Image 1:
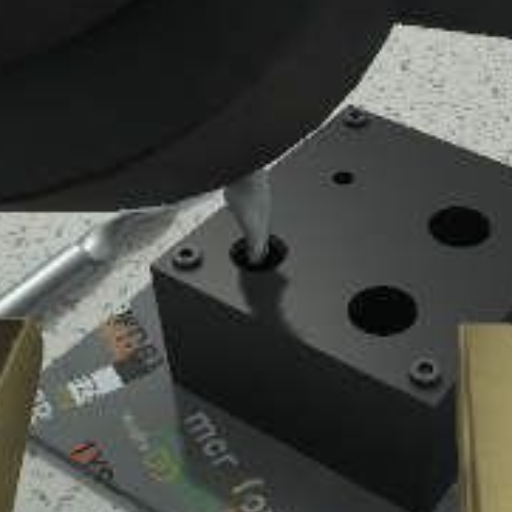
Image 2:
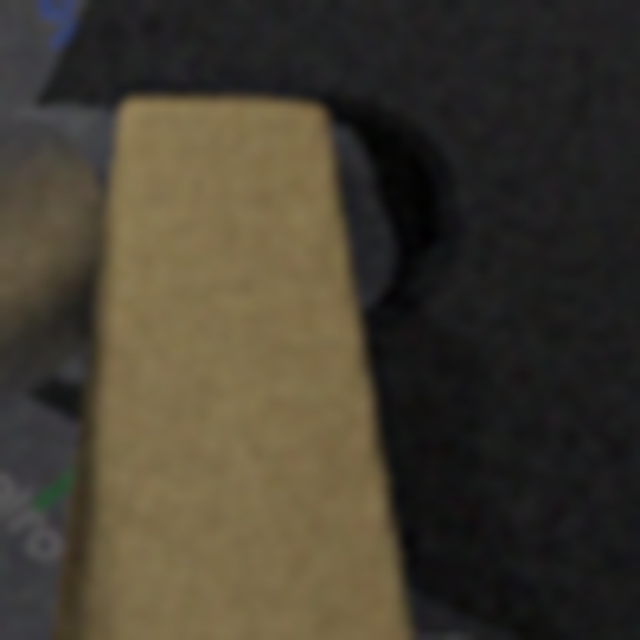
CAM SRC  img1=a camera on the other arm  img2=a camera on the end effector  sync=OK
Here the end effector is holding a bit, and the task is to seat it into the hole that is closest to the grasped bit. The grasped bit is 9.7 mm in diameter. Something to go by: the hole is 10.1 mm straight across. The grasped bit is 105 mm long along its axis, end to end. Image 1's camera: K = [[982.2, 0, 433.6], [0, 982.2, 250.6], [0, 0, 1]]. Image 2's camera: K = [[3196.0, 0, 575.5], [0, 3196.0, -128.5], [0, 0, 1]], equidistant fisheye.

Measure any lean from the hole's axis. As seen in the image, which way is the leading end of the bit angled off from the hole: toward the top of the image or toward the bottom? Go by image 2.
bottom

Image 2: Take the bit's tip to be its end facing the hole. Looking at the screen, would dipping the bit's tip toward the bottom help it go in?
No

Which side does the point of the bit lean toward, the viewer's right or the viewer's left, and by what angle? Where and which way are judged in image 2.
The viewer's right, 6°
